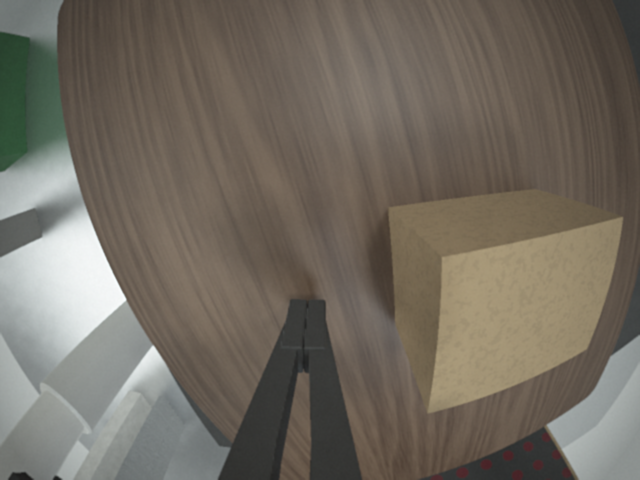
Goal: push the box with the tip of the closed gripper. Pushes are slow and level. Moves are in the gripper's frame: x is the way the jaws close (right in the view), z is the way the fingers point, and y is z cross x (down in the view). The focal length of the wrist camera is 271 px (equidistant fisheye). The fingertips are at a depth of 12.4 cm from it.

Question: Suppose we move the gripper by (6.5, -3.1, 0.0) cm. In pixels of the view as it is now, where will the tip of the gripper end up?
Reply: (450, 250)

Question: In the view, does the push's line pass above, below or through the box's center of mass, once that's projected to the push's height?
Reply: Above it

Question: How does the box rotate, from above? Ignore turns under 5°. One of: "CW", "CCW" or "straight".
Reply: CW

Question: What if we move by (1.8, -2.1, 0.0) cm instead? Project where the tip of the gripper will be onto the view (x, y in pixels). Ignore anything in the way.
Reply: (349, 271)
